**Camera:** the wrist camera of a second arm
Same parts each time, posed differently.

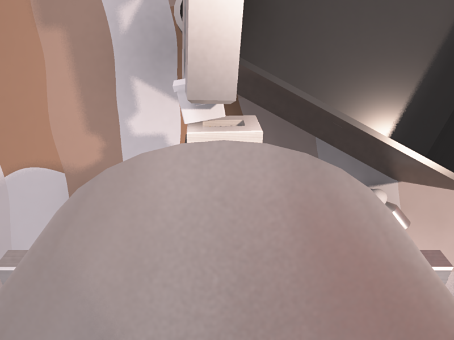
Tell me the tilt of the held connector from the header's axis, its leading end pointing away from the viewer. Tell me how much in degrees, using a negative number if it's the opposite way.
4
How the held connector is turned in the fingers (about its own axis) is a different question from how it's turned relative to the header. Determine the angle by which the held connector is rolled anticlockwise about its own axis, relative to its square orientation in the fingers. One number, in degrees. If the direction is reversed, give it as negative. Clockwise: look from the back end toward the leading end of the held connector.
-6
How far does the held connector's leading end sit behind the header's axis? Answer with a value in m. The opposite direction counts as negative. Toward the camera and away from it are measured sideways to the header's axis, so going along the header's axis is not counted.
-0.001
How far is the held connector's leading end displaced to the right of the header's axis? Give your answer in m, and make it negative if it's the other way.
-0.007
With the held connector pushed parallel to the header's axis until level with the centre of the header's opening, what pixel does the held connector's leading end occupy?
(205, 124)
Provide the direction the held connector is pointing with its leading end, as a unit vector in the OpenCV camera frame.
[0.16, 0.85, 0.50]

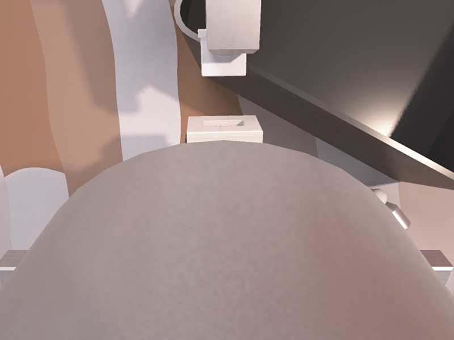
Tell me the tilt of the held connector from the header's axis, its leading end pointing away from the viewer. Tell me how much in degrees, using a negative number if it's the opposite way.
0
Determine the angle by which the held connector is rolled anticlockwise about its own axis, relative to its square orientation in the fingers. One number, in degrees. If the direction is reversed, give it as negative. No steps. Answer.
0
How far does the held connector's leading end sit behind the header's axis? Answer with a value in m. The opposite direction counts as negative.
0.000
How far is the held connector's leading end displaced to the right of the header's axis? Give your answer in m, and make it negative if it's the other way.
0.000
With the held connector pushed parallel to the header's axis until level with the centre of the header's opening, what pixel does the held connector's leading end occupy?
(223, 123)
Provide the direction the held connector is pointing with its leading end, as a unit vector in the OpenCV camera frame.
[0.00, 0.89, 0.45]

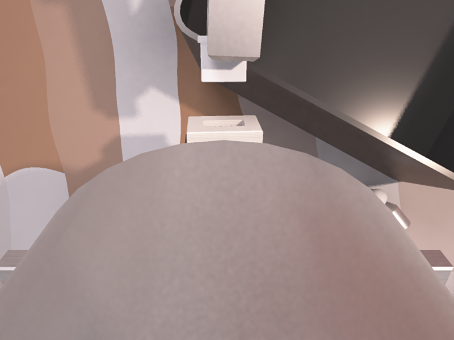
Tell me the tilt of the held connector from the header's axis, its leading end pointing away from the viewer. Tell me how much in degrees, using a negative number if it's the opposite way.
-5
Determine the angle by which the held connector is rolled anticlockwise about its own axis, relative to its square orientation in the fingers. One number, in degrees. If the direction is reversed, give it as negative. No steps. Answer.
-2
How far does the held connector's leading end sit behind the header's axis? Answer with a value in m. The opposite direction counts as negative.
-0.003
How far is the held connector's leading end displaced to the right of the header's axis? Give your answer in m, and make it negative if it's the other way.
0.000
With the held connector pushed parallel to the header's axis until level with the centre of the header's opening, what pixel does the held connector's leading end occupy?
(223, 125)
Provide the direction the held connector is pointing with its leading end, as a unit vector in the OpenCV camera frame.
[0.00, 0.93, 0.37]

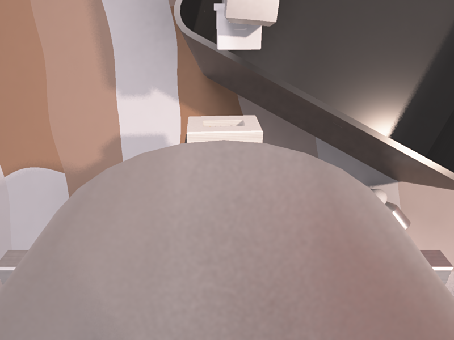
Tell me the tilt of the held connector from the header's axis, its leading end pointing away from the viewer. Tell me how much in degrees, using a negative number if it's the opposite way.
-1
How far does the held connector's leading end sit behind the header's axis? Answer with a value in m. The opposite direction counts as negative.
0.006
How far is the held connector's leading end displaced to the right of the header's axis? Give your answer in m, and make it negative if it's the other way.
0.005
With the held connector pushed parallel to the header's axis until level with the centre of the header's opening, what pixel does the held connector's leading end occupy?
(237, 118)
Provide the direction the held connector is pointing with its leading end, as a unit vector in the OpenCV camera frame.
[0.01, 0.90, 0.43]
